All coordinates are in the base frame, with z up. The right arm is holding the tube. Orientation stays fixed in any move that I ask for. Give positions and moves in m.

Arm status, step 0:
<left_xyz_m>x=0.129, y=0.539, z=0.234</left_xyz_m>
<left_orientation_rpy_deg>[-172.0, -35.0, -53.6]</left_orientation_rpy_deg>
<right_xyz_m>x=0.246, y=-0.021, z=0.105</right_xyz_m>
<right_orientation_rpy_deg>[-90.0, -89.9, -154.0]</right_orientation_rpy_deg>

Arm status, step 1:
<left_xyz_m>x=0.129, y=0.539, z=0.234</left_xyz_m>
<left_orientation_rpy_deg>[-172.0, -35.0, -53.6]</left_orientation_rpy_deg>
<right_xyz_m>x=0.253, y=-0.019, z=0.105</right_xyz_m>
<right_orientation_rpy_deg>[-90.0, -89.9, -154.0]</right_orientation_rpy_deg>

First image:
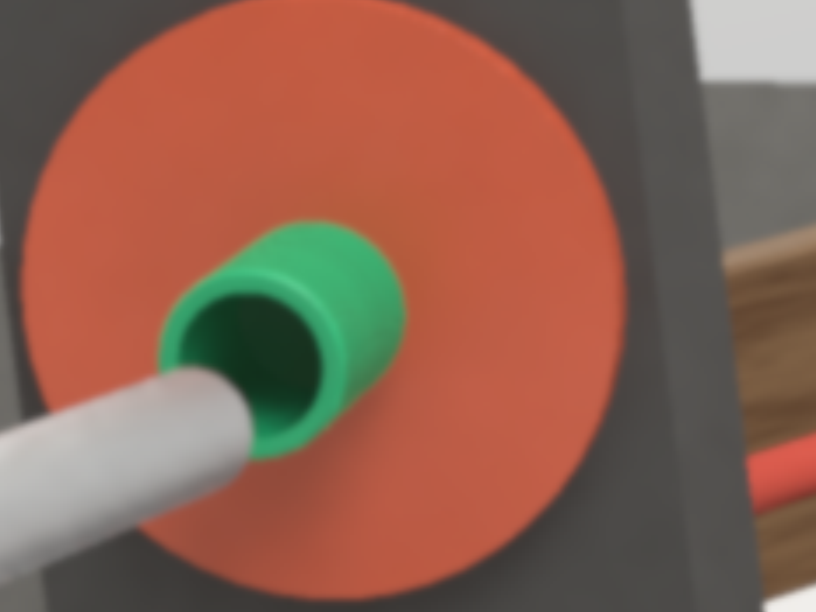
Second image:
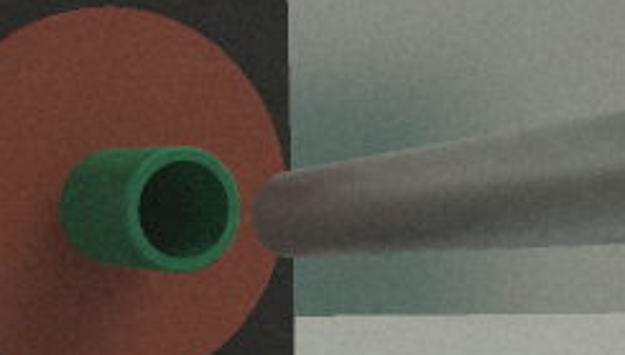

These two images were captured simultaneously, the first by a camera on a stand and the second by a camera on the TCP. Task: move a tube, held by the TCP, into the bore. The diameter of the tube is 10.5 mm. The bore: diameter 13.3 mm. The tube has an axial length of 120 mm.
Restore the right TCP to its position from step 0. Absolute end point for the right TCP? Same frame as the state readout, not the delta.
x=0.246, y=-0.021, z=0.105
